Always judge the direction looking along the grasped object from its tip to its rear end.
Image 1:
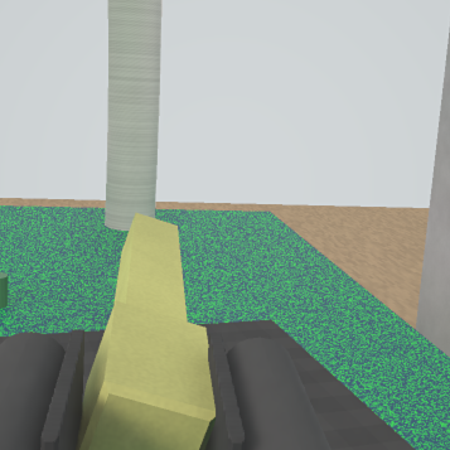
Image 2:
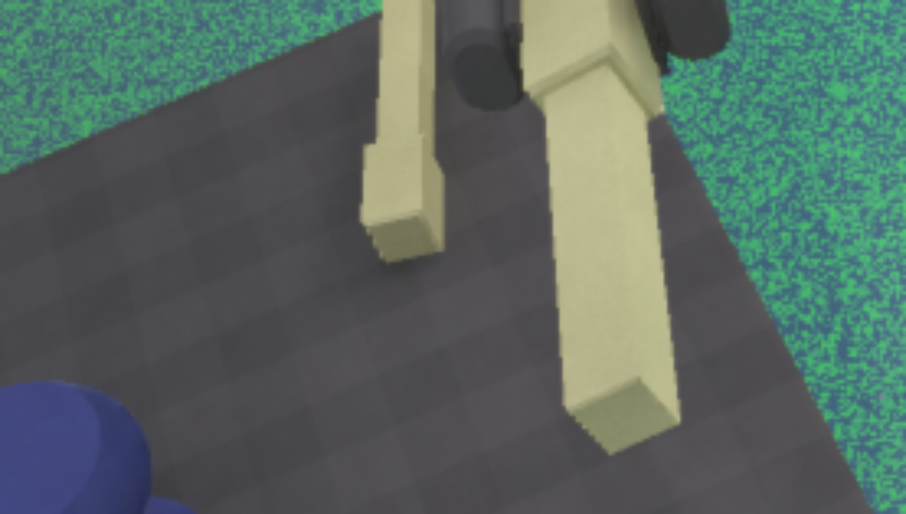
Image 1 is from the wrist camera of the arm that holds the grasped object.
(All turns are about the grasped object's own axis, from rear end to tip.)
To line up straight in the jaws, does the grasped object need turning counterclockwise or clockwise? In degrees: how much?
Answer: Clockwise, 16°
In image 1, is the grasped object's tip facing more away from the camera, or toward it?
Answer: Away
